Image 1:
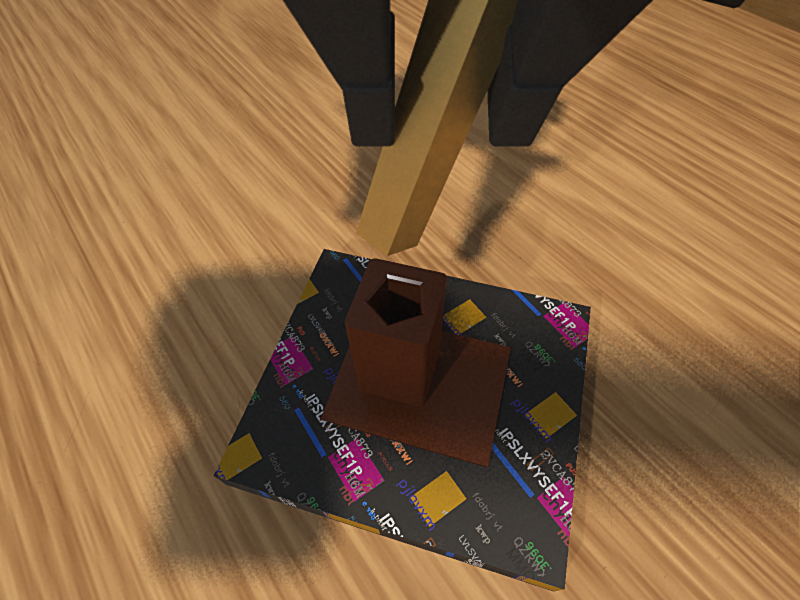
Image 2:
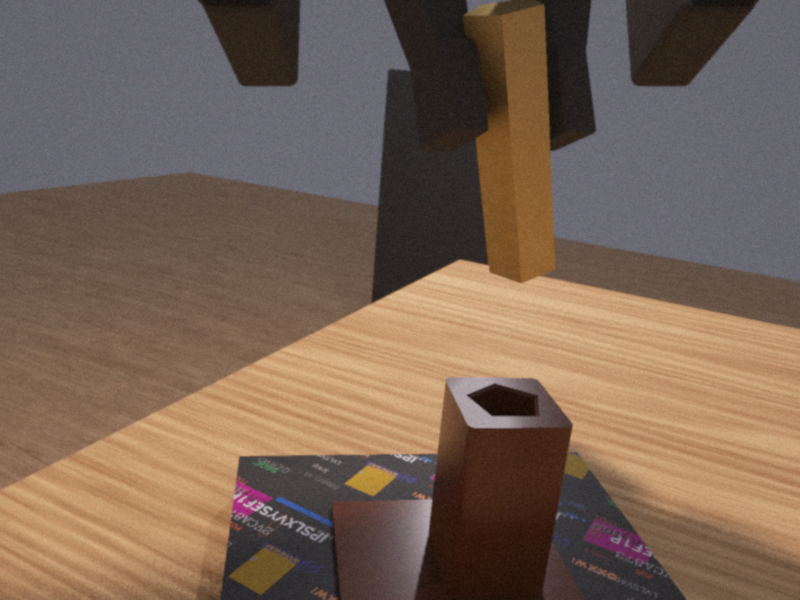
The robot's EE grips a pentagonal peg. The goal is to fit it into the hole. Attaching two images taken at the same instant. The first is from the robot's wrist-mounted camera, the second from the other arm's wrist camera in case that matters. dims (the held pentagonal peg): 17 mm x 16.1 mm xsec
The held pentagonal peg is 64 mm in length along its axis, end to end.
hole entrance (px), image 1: [397, 298]
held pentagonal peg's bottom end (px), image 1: [386, 232]
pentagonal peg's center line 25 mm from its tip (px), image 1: [416, 154]
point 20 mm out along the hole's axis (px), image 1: [395, 262]
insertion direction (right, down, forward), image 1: [0.03, 0.55, 0.83]
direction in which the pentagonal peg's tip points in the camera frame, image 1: [-0.28, 0.62, 0.73]
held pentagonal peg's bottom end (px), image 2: [522, 265]
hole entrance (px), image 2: [505, 400]
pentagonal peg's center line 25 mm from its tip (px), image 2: [515, 177]
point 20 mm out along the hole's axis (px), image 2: [515, 333]
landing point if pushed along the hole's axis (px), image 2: [503, 394]
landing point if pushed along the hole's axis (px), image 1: [391, 308]

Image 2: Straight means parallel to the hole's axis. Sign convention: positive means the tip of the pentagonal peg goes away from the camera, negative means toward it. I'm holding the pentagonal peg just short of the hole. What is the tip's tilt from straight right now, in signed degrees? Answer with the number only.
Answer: 16

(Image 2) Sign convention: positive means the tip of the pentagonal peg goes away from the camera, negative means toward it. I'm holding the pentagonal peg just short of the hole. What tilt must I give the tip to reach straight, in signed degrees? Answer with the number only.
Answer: -16

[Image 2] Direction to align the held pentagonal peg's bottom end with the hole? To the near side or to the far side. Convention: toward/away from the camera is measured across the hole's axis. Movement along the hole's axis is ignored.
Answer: near side

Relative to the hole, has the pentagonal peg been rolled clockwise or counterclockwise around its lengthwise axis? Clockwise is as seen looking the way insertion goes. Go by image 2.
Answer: counterclockwise

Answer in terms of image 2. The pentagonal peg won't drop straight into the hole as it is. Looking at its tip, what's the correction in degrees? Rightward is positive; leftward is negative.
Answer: -10°

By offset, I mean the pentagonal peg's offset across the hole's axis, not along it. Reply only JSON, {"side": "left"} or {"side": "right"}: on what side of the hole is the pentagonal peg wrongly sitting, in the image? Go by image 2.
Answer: {"side": "left"}

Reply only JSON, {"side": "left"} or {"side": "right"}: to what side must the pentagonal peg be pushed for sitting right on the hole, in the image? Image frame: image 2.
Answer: {"side": "right"}

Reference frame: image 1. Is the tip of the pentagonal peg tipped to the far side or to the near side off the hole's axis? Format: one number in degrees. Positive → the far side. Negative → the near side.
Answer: -6

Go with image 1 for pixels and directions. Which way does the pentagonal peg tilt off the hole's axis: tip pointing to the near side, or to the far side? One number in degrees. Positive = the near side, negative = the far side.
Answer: +6

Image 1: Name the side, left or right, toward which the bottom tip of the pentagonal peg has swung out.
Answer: left

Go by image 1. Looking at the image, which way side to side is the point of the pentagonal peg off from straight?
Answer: Left
